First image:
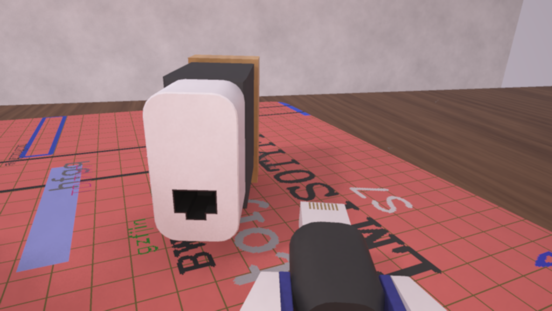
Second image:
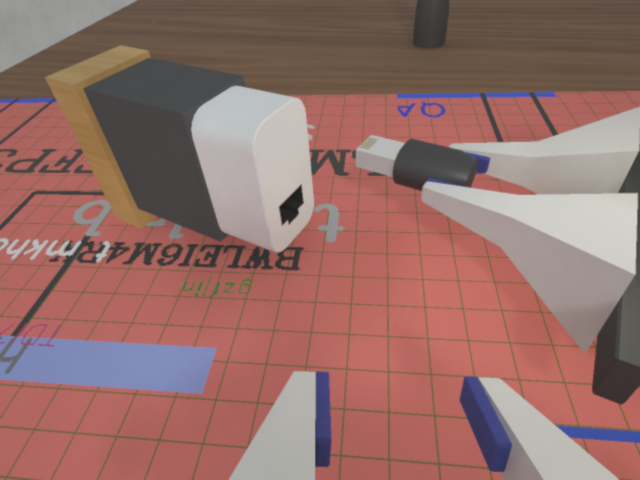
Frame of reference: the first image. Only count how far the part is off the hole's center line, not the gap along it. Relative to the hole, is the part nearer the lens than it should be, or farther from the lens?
Nearer
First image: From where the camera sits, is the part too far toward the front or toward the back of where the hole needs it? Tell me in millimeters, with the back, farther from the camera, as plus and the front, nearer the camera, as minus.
-4.7 mm
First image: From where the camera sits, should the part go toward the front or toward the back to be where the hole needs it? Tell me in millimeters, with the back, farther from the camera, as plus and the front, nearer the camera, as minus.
+4.7 mm
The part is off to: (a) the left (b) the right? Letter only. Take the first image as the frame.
b
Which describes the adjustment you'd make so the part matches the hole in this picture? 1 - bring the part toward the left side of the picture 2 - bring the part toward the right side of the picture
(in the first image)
1
